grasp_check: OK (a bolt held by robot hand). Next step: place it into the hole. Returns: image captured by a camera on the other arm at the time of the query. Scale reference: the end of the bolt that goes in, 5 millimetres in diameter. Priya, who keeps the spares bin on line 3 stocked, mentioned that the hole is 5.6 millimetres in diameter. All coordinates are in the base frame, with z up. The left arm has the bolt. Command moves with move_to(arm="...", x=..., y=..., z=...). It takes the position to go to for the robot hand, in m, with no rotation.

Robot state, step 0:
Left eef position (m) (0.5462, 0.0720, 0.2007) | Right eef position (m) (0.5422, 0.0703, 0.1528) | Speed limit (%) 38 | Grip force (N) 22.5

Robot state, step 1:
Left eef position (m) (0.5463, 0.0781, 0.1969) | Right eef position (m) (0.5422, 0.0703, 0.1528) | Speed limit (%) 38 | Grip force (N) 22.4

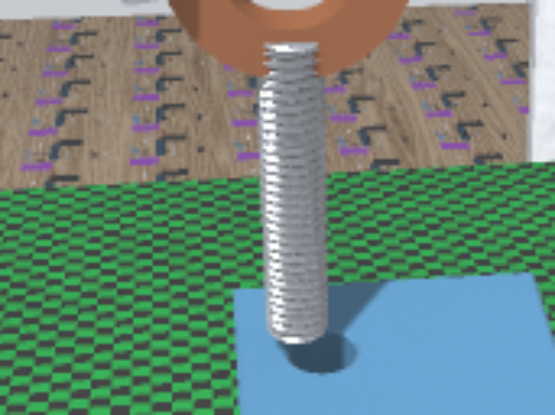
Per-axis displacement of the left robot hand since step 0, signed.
(0.0001, 0.0061, -0.0038)
